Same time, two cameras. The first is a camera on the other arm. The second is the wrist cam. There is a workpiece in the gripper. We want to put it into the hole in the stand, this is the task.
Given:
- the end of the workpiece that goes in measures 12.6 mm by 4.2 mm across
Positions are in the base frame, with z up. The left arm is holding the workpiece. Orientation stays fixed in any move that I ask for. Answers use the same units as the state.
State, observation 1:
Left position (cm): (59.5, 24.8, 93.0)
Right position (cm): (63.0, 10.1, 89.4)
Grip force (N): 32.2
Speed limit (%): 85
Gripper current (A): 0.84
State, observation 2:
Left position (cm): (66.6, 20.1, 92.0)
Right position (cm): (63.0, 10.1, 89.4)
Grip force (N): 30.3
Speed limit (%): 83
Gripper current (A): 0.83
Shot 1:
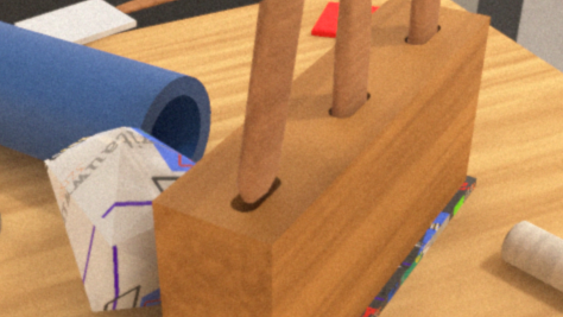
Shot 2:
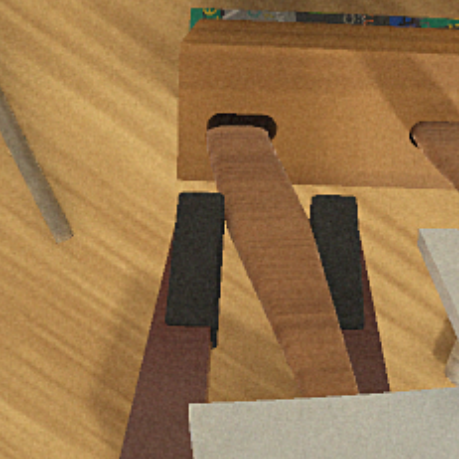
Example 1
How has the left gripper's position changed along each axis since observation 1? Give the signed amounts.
(7.1, -4.7, -1.0)
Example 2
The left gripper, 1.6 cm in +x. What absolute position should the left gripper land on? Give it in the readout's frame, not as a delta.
(68.2, 20.1, 92.0)
